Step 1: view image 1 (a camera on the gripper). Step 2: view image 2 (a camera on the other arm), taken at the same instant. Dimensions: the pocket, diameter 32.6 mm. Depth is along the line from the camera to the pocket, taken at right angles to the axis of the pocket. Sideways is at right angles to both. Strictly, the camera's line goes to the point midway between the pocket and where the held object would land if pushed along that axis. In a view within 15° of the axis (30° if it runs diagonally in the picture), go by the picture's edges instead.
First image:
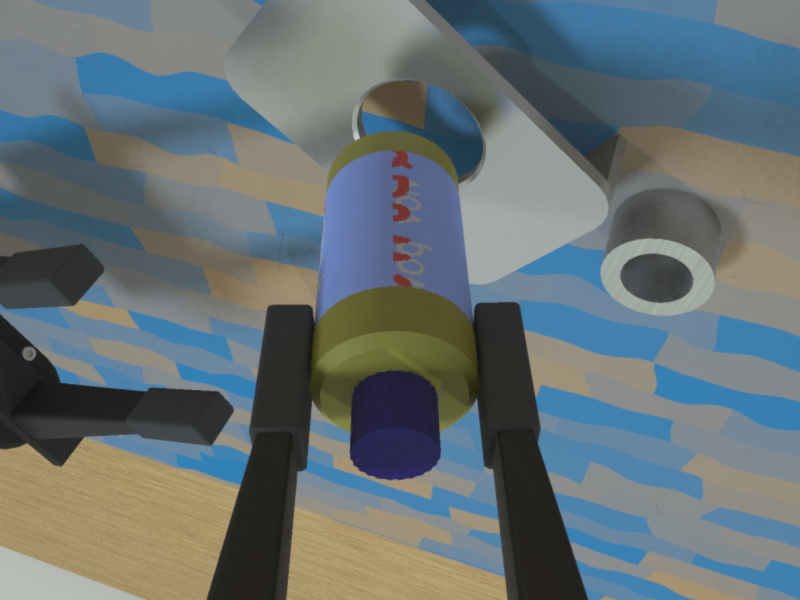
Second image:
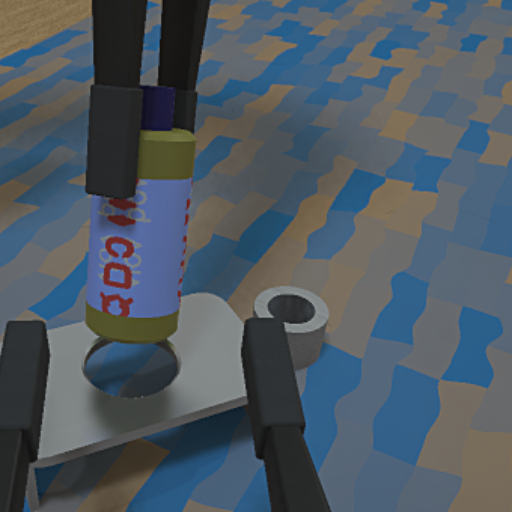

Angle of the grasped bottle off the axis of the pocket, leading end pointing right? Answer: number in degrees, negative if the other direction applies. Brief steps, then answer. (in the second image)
Leading end at (130, 329)
50 mm back along its center line: (142, 176)
If it were straight, that would be at (130, 194)
The difference has a component of 12.8 px right
At about 3.41 px/mm, that's 12.8 / 3.41 = 3.8 mm
Its back end leans asin(3.8 / 50) = 4° that way, so its leading end points left
Answer: -4
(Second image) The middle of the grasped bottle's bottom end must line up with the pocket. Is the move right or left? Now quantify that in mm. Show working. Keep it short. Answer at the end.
Leading end at (130, 329), pocket at (131, 361)
Gap along the axis ≈ 15.9 mm
Pushed straight in, it lands at (131, 364)
Its miss has a component of 0.2 px left
Scale that way ≈ 2.9 px/mm
Offset = 0.2 / 2.9 = 0.1 mm
Answer: 0.1 mm right
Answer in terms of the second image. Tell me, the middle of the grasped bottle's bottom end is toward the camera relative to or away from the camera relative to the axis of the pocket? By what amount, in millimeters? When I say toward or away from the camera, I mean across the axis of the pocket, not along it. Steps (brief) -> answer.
The second image: leading end at (130, 329), pocket at (131, 361)
The first image: leading end at (392, 182), pocket at (417, 140)
Let g be the gap along the axis, d the offset away from the second image's camera, and s the offset to the right in the second image
s ≈ -0.1 mm
In the second image it looks 10.7 mm out along the axis: 0.72 g + 0.69 d = 10.7
In the first image it looks 11.3 mm out along the axis: 0.67 g - 0.56 d + 0.48 s = 11.3
Solving: g = 16.0 mm, d = -1.2 mm
Answer: 1.2 mm toward
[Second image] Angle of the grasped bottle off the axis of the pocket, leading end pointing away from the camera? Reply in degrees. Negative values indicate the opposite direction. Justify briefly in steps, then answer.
If it were straight, the grasped bottle would be seen about 49° from end-on
It's seen about 69° from end-on
Its back end leans 69 - 49 = 20° away from the camera, so its leading end points toward the camera
Answer: -20
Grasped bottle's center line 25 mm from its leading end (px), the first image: (393, 252)
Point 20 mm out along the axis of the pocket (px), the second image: (131, 317)
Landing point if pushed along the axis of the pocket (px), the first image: (413, 140)
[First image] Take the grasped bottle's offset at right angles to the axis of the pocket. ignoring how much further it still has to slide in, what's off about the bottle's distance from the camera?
it's too far
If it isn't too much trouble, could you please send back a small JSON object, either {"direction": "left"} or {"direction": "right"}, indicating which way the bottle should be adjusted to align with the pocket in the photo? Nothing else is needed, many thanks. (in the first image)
{"direction": "right"}
